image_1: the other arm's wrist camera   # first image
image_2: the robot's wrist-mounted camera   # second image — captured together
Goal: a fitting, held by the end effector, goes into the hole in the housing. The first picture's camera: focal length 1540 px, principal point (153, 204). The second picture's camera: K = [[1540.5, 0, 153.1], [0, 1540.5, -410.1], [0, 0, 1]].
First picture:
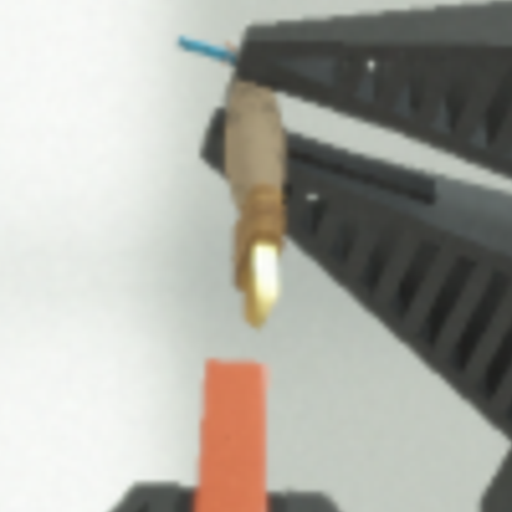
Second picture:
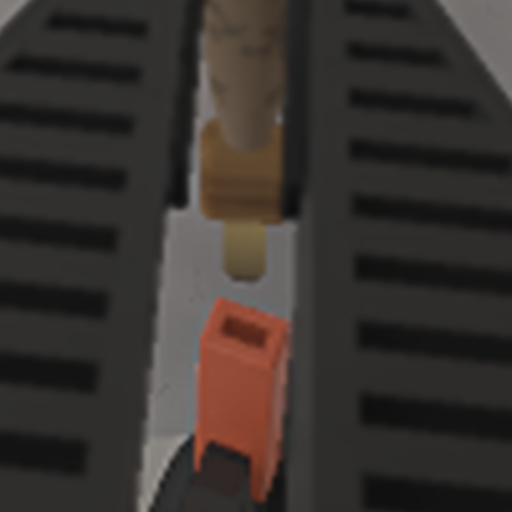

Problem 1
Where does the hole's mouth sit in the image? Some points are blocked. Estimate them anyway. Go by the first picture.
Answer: (234, 392)

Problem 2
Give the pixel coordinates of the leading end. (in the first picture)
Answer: (260, 322)

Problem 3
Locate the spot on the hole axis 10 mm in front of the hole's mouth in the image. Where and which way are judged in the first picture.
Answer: (236, 329)

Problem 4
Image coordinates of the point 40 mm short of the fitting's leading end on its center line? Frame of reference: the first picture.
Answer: (253, 117)

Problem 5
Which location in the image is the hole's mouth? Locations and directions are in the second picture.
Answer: (245, 330)

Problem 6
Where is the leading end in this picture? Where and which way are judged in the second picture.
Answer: (244, 278)

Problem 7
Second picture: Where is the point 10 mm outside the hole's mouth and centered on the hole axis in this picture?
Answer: (249, 268)

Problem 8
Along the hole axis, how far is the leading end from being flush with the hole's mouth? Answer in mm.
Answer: 12 mm

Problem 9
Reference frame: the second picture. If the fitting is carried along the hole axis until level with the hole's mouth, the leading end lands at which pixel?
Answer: (239, 351)

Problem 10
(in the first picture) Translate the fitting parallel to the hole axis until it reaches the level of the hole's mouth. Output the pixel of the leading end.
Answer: (259, 395)

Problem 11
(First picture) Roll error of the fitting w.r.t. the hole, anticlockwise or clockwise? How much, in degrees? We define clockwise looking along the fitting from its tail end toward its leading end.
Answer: Can't tell exactly from this view: somewhere between 6° clockwise and 24° anticlockwise. I'd look again from closer, or from another side.

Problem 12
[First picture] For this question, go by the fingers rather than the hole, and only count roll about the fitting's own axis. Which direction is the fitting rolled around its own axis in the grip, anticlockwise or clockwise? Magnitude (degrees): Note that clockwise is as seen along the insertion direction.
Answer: Can't tell exactly from this view: somewhere between 14° clockwise and 16° anticlockwise. A closer look or another angle would help.

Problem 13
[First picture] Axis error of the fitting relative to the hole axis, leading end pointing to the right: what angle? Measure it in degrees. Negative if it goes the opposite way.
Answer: 2

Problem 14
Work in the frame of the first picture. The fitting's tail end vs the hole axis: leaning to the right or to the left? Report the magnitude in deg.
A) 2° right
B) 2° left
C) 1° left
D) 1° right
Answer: B

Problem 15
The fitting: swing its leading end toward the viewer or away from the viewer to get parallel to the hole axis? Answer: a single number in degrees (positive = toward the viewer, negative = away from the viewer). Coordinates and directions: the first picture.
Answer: 3

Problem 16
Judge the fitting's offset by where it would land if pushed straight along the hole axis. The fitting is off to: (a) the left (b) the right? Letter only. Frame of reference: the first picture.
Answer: b
